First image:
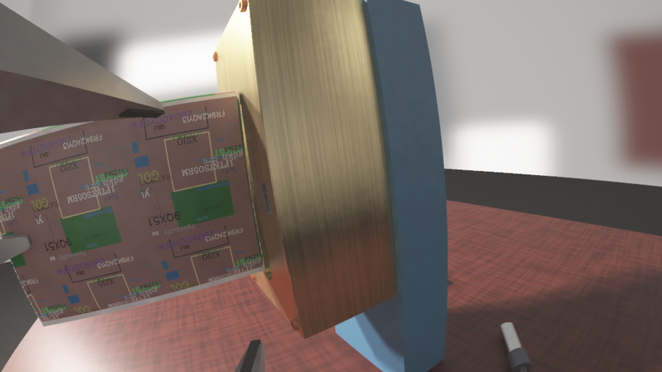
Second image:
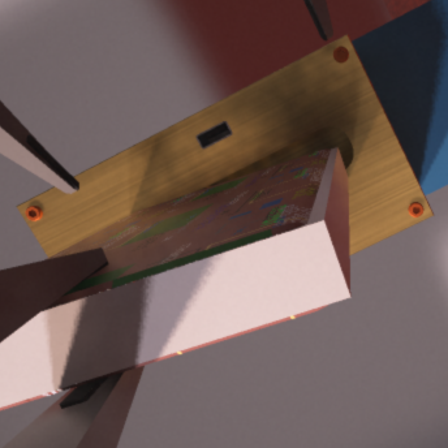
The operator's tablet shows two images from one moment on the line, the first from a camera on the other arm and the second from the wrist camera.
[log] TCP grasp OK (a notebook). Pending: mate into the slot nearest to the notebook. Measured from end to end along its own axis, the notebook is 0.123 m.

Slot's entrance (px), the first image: (249, 192)
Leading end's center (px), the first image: (247, 184)
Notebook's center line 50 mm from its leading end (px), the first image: (141, 208)
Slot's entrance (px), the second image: (245, 193)
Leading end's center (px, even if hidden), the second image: (236, 197)
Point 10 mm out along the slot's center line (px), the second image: (240, 197)
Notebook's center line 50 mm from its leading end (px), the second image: (200, 229)
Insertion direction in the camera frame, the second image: [0.00, -0.18, 0.98]
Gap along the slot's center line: 0.6 mm
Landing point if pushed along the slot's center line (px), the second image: (236, 197)
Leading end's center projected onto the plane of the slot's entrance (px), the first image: (248, 184)
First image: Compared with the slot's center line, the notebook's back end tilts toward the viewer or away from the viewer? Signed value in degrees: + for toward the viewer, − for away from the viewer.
-0.9
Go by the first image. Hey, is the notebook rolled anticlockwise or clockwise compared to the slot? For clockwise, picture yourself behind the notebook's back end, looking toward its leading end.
Clockwise
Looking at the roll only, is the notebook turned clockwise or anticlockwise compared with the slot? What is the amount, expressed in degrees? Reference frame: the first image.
Clockwise, 8.2°
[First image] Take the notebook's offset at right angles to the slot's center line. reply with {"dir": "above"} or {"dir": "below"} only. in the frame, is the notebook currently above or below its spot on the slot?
{"dir": "above"}
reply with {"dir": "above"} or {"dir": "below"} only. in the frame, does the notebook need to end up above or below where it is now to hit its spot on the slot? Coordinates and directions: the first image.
{"dir": "below"}
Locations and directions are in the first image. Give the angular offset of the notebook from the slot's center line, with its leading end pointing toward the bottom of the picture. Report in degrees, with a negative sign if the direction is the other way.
-0.2
